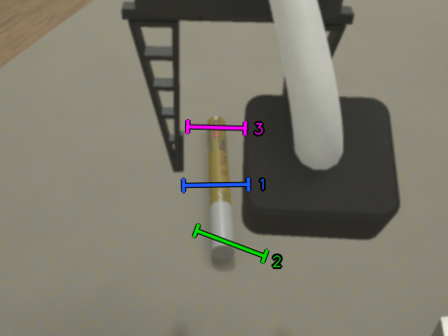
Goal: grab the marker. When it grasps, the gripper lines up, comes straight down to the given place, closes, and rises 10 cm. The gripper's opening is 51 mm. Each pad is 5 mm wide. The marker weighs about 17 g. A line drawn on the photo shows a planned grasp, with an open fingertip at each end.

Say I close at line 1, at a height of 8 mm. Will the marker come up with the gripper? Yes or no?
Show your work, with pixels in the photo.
Open fingertips: (183, 185) and (248, 184)
Way in: clear.
The fingers overlap it by 8 mm from their tips.
Width at the pads: 15 mm
Once gripped, the pads press on it about 5° from head-on.
Weight: about 17 g
Center of mass: (219, 179), 5 mm horizontally from the middle of where it's gripped
The pads can hold that.
Answer: Yes
